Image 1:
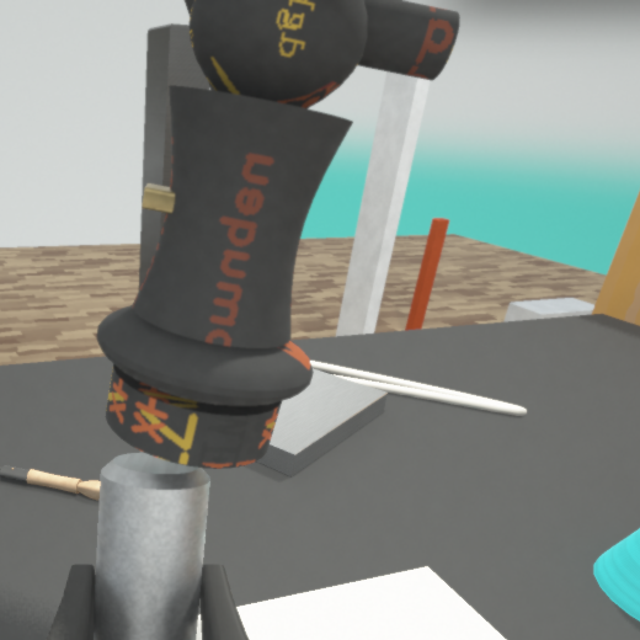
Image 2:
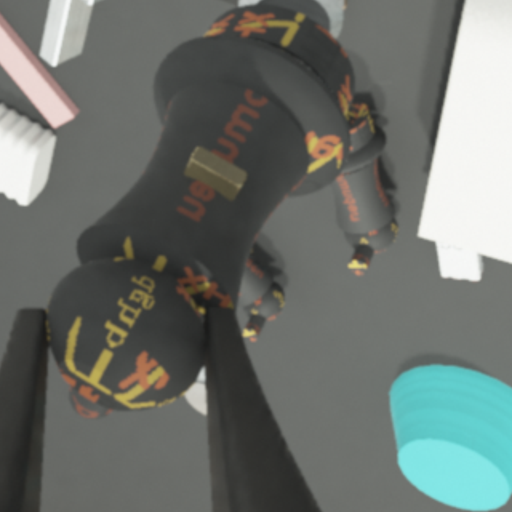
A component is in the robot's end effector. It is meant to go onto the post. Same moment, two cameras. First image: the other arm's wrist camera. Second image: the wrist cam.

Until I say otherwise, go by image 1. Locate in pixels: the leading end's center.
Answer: (187, 427)
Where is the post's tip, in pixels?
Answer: (156, 462)
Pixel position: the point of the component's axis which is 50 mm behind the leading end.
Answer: (263, 90)
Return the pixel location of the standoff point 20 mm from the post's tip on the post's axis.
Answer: (164, 343)
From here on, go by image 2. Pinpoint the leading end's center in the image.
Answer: (277, 68)
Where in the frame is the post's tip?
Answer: (288, 25)
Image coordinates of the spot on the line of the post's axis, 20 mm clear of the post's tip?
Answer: (278, 102)
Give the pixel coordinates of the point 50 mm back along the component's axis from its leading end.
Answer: (147, 294)
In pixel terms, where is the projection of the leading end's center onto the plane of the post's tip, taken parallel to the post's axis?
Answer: (280, 45)
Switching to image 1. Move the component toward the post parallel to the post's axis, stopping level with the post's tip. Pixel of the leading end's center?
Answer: (184, 463)
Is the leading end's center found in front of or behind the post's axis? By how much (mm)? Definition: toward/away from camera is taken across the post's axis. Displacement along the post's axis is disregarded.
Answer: behind, 0.6 mm
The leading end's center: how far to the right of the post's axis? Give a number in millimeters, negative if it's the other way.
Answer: 4.7
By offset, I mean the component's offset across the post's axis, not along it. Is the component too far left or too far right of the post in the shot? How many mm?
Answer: Right, 4.7 mm
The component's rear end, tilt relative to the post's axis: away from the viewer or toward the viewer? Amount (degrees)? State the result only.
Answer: toward, 14.3°
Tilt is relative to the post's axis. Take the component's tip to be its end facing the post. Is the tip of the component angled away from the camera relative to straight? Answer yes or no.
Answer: yes
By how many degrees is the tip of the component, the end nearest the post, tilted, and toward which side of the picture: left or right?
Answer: 7.2° to the left
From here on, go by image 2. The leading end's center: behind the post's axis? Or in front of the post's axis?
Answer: behind
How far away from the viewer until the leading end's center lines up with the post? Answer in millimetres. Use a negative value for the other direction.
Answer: -4.7
